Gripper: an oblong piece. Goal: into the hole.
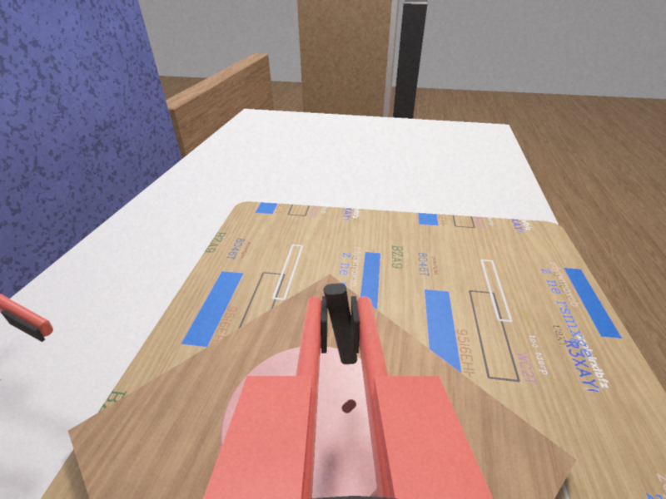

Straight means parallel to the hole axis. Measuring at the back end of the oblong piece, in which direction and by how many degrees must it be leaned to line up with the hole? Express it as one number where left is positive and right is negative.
-6°
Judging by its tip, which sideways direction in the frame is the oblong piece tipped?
Right
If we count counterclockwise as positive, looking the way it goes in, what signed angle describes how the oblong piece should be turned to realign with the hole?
42°
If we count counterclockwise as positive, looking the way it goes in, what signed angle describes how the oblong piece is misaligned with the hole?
-42°
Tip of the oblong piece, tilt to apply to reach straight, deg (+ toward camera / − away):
12°
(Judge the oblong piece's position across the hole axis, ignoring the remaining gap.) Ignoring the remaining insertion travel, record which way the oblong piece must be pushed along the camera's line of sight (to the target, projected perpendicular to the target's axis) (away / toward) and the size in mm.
Toward, 1.7 mm
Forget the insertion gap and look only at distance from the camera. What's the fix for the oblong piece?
Move it toward the camera.
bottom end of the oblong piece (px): (349, 359)
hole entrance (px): (349, 406)
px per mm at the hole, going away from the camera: 1.7
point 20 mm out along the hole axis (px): (349, 385)
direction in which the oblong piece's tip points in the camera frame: [0.12, 0.64, 0.76]
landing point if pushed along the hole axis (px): (347, 403)
